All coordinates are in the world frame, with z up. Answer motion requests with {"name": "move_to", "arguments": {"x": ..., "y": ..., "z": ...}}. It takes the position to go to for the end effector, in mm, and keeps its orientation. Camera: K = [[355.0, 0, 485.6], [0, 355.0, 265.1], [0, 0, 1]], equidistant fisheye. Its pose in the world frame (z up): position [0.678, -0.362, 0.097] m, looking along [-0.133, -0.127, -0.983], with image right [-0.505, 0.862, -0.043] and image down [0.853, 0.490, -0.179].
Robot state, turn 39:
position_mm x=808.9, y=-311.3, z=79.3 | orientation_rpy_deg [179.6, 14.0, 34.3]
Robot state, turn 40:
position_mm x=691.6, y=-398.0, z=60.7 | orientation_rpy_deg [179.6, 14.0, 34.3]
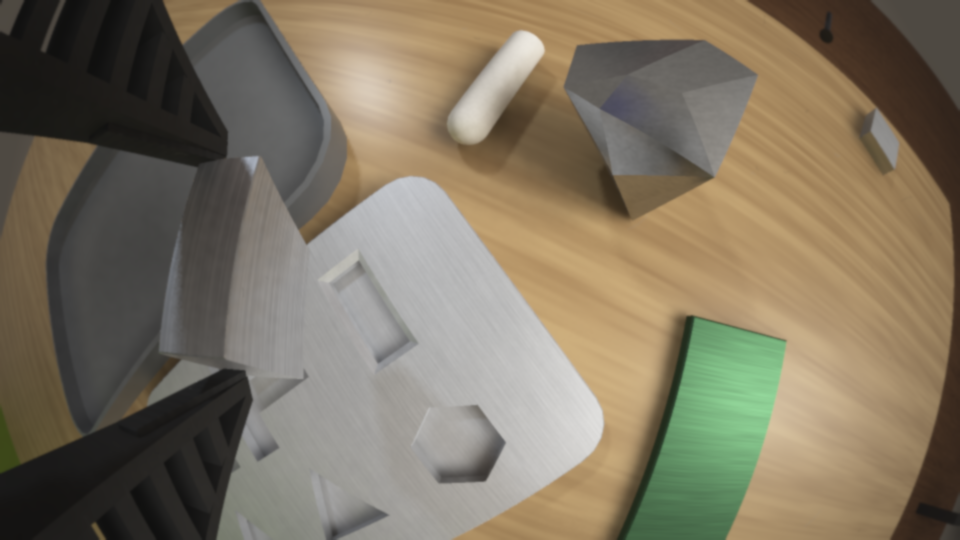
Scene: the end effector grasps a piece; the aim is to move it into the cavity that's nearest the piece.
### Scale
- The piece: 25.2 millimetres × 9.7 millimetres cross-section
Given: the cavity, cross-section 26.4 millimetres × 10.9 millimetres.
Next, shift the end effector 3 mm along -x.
{"name": "move_to", "arguments": {"x": 688.6, "y": -398.0, "z": 60.7}}

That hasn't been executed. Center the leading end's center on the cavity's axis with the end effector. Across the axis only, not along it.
{"name": "move_to", "arguments": {"x": 686.5, "y": -393.8, "z": 60.7}}
